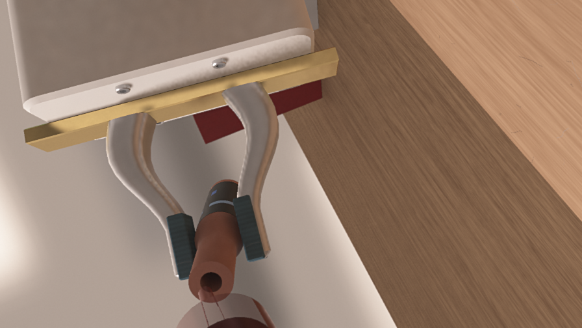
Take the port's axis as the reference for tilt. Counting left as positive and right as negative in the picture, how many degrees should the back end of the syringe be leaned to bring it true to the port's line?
15.3°
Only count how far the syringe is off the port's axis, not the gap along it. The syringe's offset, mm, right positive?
-1.1 mm
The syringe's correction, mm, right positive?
1.1 mm
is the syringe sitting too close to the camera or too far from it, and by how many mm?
too close to the camera, 1.0 mm
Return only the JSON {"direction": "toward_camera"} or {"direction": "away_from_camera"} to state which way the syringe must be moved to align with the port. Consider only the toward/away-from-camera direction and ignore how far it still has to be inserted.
{"direction": "away_from_camera"}
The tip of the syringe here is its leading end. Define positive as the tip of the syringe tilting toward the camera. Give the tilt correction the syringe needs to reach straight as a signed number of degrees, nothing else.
3.9
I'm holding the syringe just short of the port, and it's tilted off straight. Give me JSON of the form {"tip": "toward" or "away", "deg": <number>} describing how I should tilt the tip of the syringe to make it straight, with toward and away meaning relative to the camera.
{"tip": "toward", "deg": 3.9}
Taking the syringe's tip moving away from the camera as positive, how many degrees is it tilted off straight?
3.9°
